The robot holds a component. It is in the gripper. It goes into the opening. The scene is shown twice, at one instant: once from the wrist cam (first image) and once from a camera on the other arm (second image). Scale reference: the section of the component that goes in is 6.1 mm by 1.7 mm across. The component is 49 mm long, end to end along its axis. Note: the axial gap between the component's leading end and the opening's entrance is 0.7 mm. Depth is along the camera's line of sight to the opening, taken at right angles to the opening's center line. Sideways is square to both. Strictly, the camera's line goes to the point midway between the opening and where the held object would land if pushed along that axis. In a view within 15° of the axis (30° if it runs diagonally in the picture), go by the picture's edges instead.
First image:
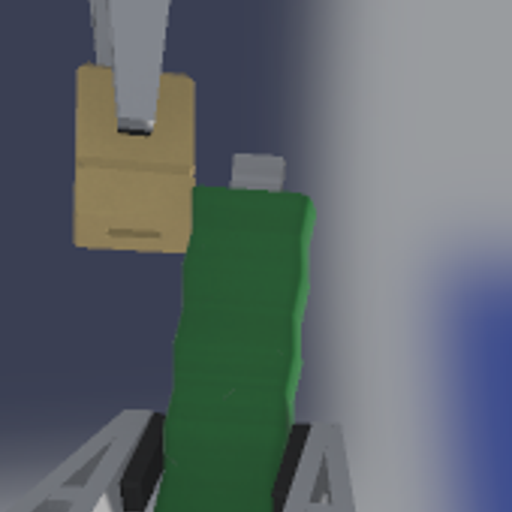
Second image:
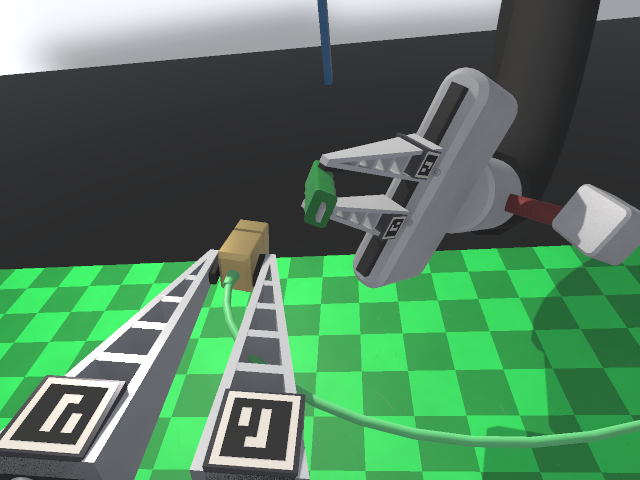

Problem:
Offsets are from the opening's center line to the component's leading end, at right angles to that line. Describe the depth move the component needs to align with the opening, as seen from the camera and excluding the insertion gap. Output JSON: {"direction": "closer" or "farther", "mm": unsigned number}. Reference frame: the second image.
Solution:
{"direction": "farther", "mm": 21.6}
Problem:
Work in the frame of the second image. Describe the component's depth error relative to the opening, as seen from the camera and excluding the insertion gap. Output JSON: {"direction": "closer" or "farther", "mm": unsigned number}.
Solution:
{"direction": "closer", "mm": 21.6}
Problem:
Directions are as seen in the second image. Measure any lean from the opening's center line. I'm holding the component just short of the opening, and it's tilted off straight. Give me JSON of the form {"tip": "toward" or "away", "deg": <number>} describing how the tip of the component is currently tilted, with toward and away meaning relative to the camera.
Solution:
{"tip": "toward", "deg": 9.3}
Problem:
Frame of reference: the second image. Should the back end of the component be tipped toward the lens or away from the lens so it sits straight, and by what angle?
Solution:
Toward the lens, 9.3°
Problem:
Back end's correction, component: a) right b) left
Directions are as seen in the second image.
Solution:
a
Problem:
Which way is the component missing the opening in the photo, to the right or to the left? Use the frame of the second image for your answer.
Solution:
It's missing it to the right.
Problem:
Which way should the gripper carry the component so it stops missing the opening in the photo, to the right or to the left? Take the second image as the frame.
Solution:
It should carry it to the left.
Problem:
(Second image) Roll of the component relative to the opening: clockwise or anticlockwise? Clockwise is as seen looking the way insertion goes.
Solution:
Anticlockwise
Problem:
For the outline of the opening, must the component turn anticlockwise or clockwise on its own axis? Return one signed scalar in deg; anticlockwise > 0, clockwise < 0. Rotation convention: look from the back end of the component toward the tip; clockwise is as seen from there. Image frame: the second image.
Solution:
-18.6
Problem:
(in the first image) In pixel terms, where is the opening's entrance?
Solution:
[133, 234]
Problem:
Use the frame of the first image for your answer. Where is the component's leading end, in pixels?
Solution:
[260, 157]
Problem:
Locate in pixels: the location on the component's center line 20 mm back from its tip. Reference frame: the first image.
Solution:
[243, 314]
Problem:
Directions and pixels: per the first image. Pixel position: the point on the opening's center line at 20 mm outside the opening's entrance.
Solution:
[133, 369]
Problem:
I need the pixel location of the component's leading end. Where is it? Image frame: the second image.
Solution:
[321, 215]
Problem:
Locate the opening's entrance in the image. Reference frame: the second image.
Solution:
[255, 238]
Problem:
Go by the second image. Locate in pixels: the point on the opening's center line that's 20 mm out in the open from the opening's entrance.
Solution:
[269, 214]
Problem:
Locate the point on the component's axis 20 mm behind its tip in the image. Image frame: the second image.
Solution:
[319, 196]
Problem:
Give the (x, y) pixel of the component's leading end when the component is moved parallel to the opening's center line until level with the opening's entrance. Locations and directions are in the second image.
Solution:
[320, 216]
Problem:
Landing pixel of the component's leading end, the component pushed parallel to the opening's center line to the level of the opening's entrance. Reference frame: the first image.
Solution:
[260, 152]
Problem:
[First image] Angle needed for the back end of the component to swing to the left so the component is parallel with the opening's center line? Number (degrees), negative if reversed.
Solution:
-7.0
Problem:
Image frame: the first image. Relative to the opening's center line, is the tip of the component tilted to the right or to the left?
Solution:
Right
